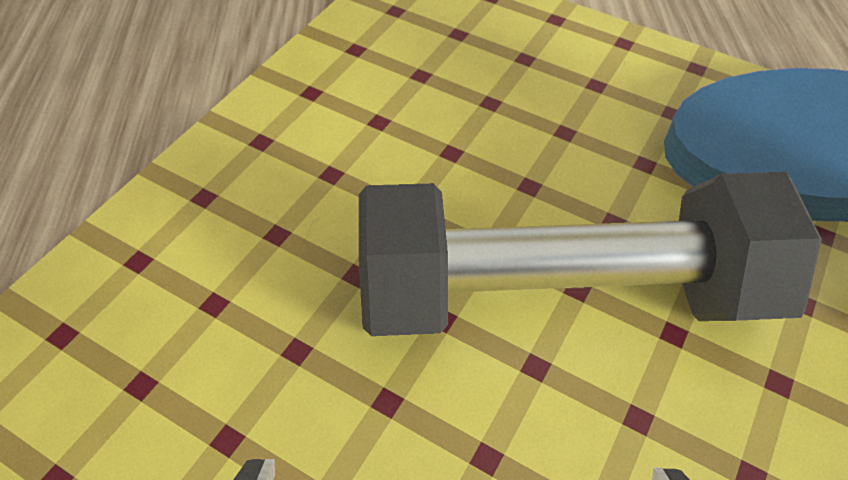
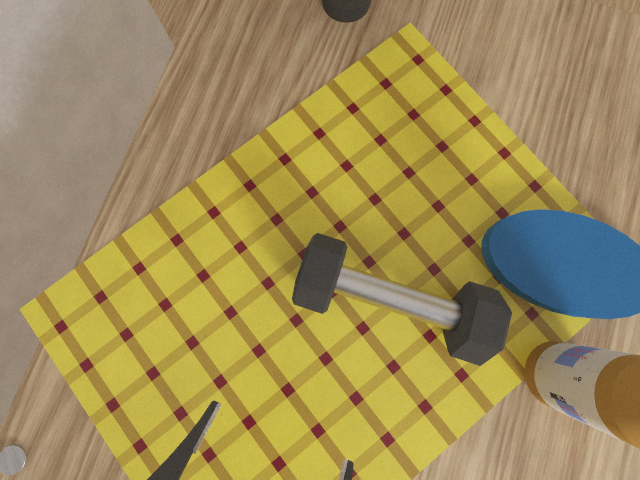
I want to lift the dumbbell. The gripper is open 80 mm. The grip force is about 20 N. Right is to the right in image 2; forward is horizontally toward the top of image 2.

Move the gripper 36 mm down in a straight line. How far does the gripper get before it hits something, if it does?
All the way
